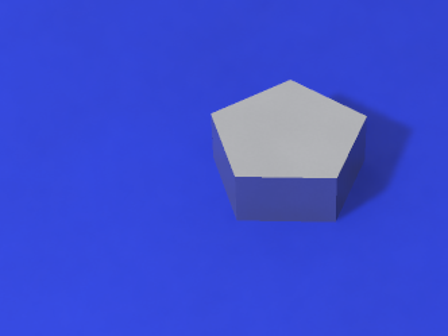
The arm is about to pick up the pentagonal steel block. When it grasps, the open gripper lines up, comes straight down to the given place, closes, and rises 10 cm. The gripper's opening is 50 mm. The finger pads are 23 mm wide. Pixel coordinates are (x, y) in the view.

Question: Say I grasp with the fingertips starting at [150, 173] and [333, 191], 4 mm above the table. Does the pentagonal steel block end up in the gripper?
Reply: No.
